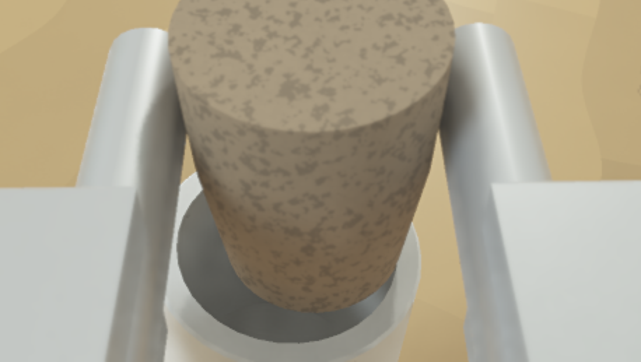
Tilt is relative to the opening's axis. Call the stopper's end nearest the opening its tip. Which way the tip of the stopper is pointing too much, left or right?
It points too much to the right.
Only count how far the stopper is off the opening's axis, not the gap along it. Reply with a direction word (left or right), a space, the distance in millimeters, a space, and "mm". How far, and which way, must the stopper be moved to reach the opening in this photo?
left 3 mm
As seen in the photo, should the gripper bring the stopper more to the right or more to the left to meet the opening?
It should bring it more to the left.
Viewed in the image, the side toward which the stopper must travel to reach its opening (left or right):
Left
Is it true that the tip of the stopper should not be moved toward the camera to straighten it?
No
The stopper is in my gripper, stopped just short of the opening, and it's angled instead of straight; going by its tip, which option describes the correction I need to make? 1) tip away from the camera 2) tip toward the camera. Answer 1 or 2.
2
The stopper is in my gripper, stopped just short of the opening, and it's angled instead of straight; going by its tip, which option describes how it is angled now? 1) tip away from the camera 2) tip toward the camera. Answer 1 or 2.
1
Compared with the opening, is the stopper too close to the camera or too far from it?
Too far
